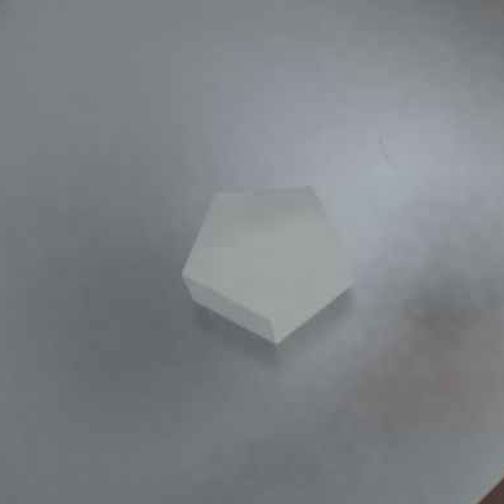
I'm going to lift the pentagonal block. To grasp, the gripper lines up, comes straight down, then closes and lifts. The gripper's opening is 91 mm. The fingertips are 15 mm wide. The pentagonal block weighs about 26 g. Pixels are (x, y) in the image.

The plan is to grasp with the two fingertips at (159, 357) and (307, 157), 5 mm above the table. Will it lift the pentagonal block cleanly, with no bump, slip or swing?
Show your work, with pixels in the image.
Way in: clear.
The fingers overlap it by 11 mm from their tips.
Width at the pads: 45 mm
Once gripped, the pads press on it about 20° from head-on.
Weight: about 26 g
Center of mass: (269, 257), 12 mm horizontally from the middle of where it's gripped
The pads can hold that.
Answer: Yes
